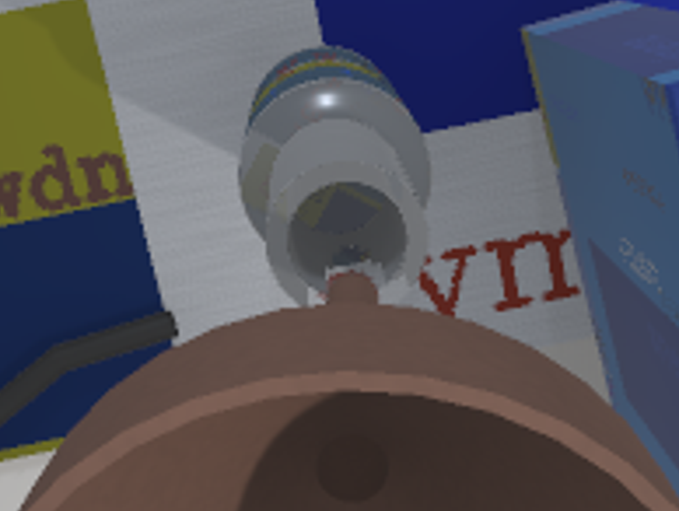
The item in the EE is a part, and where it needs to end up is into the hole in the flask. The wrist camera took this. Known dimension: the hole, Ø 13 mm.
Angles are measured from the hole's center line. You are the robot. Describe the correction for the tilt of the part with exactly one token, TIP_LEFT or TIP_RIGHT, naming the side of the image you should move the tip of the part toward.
TIP_LEFT

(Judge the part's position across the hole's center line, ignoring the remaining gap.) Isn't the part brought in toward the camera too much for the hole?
No

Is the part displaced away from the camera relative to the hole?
Yes
